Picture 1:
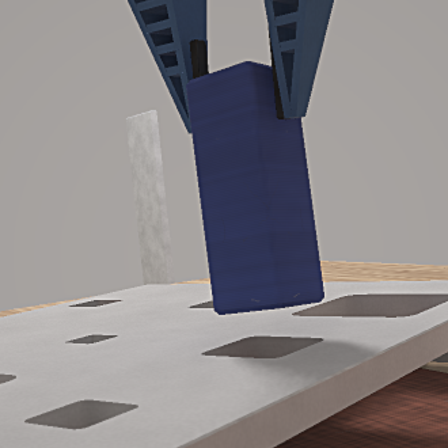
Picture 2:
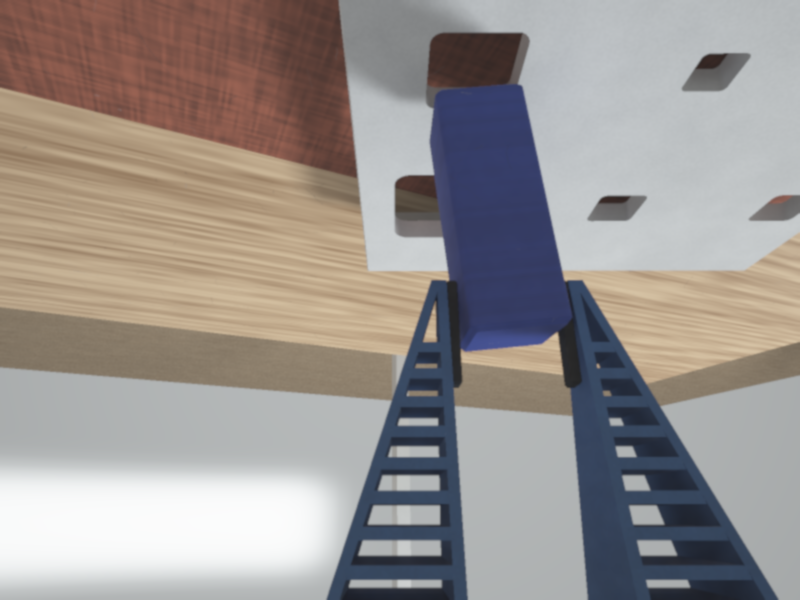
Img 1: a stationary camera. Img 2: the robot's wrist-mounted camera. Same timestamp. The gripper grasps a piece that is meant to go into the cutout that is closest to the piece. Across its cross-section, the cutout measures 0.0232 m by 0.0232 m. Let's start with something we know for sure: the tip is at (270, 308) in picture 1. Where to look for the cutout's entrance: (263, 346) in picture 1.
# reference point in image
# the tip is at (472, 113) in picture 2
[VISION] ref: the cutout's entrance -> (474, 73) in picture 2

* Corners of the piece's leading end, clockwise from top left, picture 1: (218, 315), (261, 308), (321, 302), (280, 308)
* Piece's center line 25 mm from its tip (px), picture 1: (257, 207)
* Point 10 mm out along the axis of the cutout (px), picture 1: (259, 305)
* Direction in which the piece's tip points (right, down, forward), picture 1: [0.13, 0.99, -0.05]
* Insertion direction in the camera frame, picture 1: [0.10, 0.99, 0.08]
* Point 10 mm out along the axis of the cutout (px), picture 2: (476, 105)
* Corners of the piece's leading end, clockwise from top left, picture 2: (439, 89), (517, 83), (500, 133), (433, 138)
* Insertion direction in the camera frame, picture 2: [0.00, -0.93, 0.38]
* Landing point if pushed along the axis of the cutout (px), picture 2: (470, 87)
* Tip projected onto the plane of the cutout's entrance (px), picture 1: (273, 343)

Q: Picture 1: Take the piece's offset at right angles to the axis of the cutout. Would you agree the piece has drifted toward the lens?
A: No

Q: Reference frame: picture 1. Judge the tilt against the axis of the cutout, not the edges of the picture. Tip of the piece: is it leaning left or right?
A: Right.

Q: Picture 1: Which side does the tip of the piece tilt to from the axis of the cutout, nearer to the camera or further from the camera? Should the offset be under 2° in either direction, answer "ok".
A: Nearer

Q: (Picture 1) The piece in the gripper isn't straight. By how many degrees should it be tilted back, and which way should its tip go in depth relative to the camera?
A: 7°, tip away from the camera
